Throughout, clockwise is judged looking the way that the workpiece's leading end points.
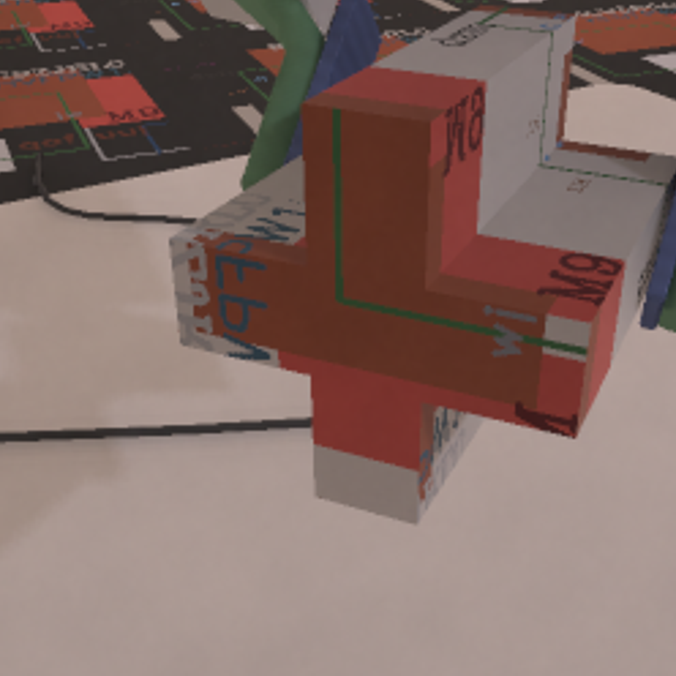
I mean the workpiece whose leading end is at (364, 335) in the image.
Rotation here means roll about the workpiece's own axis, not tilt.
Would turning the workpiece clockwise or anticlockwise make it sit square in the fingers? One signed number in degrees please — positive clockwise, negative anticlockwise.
-5
